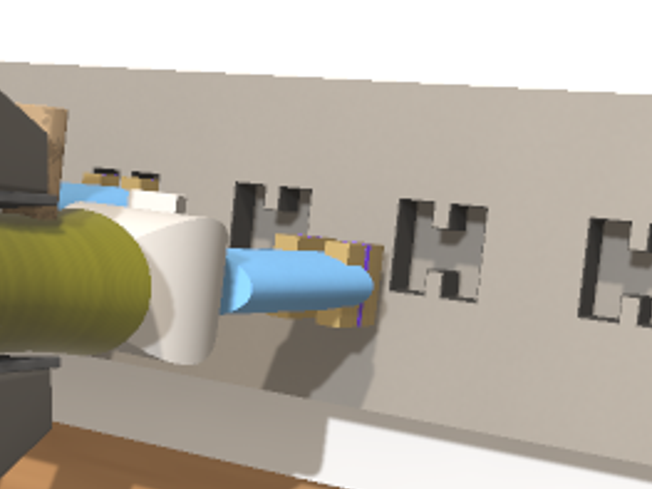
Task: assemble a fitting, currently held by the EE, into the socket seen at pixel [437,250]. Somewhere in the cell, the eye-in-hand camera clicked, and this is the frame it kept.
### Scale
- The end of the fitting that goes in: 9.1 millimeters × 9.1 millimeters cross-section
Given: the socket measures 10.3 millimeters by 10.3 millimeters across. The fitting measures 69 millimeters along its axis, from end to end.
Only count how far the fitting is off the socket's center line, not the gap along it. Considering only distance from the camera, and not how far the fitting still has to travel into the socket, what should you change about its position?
Move it closer to the camera

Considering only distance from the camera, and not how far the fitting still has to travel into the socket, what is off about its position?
It is too far from the camera

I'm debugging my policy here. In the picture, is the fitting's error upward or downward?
Downward

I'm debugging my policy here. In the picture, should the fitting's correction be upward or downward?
Upward

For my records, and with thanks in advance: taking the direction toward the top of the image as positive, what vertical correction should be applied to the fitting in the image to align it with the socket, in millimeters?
+3.4 mm
